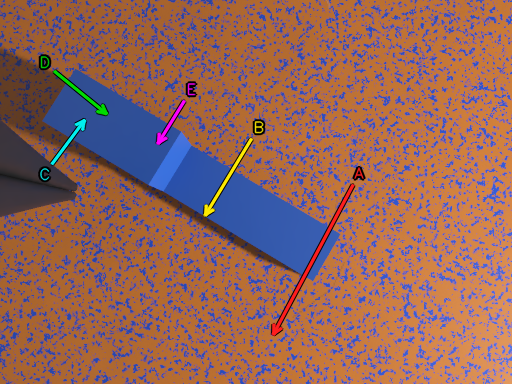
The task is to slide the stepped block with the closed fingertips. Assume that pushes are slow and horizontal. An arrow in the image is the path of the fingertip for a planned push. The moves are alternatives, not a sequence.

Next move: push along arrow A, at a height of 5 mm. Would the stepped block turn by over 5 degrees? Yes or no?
Yes

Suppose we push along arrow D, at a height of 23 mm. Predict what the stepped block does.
It slides along with almost no turn.

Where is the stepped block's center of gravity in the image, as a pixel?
(165, 160)
